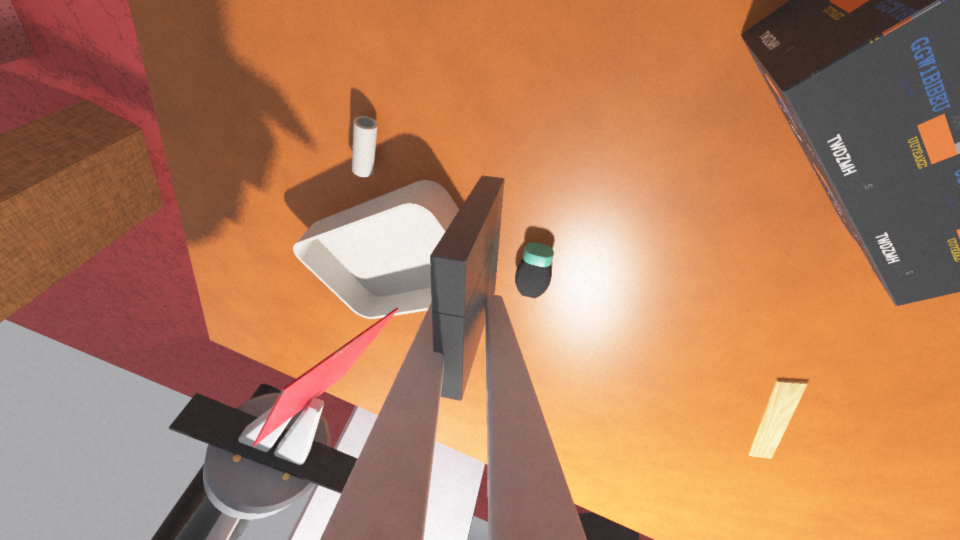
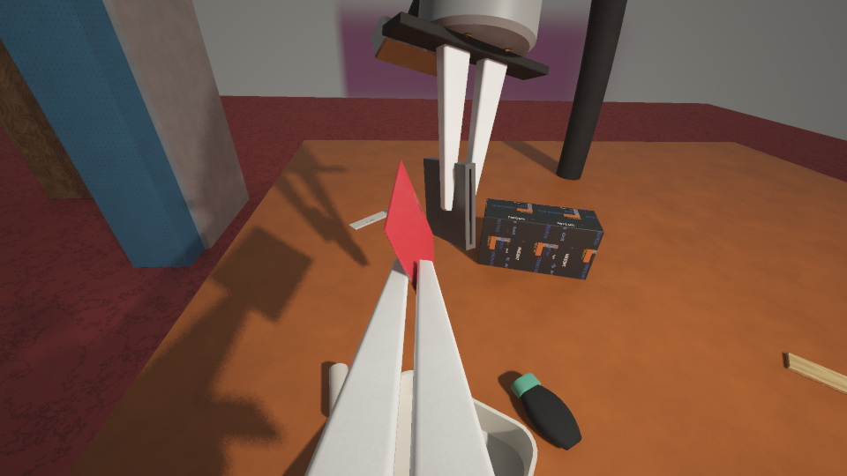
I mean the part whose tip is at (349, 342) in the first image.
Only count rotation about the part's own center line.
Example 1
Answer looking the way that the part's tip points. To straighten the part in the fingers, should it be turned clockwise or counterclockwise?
clockwise

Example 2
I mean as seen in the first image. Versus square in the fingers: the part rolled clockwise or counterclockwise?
clockwise
